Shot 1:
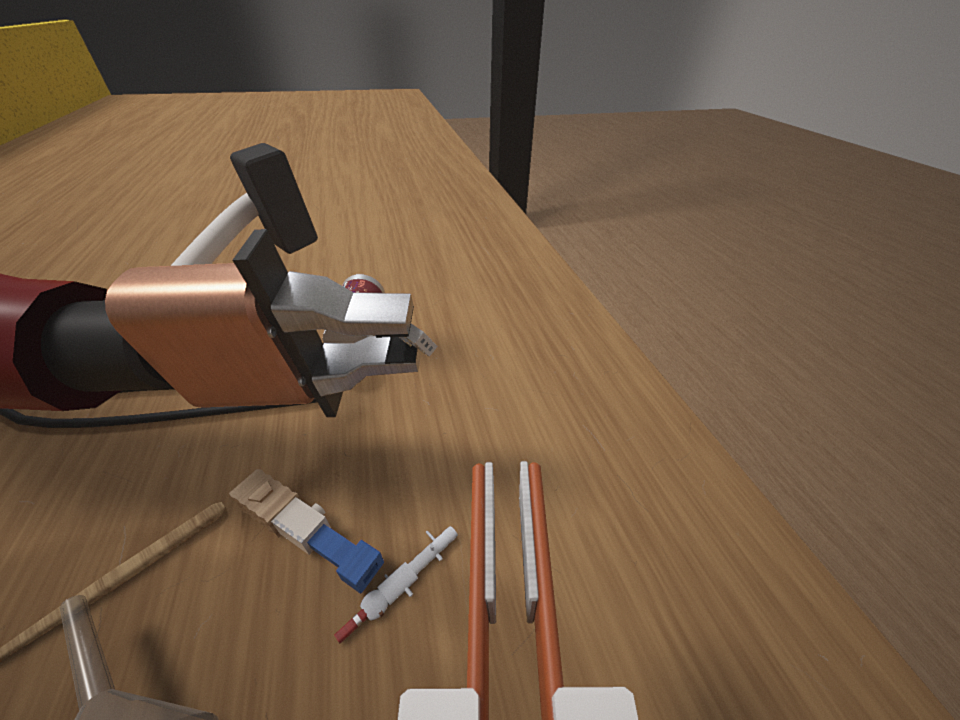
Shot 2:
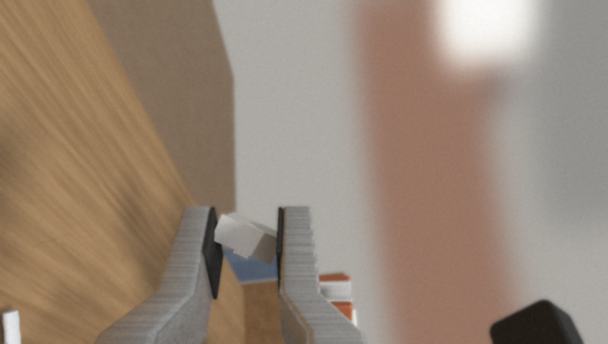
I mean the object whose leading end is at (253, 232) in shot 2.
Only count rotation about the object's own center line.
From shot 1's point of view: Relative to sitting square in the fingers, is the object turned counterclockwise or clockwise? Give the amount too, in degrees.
Counterclockwise, 23°

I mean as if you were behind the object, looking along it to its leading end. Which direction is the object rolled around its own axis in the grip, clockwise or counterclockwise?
Clockwise

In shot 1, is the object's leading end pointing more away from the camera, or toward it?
Toward

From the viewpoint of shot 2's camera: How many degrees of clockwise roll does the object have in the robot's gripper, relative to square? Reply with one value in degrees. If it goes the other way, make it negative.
23
